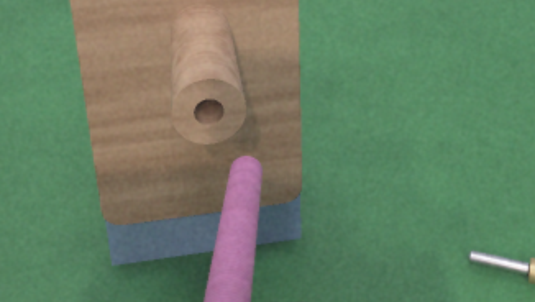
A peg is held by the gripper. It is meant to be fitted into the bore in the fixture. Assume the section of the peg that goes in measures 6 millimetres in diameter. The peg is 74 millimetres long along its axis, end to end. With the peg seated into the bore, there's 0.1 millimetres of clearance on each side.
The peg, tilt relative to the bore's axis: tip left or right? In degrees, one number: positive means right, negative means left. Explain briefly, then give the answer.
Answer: Tip at (246, 169)
30 mm back along its center line: (233, 260)
If it were straight, that would be at (267, 291)
The difference has a component of 29.8 px left
At about 7.04 px/mm, that's 29.8 / 7.04 = 4.2 mm
Its rear end leans asin(4.2 / 30) = 8° that way, so its tip points right
So: 8

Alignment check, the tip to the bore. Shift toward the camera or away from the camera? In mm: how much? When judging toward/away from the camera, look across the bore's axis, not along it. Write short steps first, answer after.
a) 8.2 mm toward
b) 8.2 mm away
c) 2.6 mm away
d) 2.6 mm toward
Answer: Tip at (246, 169), bore at (209, 112)
Gap along the axis ≈ 18.1 mm
Pushed straight in, it lands at (237, 118)
Its miss has a component of 11.0 px away from the camera
Scale that way ≈ 4.17 px/mm
Offset = 11.0 / 4.17 = 2.6 mm
So: d

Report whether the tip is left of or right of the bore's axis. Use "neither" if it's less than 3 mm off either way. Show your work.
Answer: Tip at (246, 169), bore at (209, 112)
Gap along the axis ≈ 18.1 mm
Pushed straight in, it lands at (237, 118)
Its miss has a component of 27.4 px right
Scale that way ≈ 4.87 px/mm
Offset = 27.4 / 4.87 = 5.6 mm
So: Right

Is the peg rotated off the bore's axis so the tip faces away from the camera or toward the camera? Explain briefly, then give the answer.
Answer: If it were straight, the peg would be seen about 36° from end-on
It's seen about 25° from end-on
Its rear end leans 36 - 25 = 11° toward the camera, so its tip points away from the camera
So: Away

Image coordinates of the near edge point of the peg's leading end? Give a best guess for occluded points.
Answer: (245, 158)

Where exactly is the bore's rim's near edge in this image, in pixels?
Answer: (207, 99)

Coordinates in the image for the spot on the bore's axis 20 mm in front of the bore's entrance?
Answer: (215, 169)

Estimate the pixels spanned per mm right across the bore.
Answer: 4.9

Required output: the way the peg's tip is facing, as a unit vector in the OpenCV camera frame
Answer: [-0.03, -0.17, 0.98]

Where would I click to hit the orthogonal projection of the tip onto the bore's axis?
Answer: (214, 163)
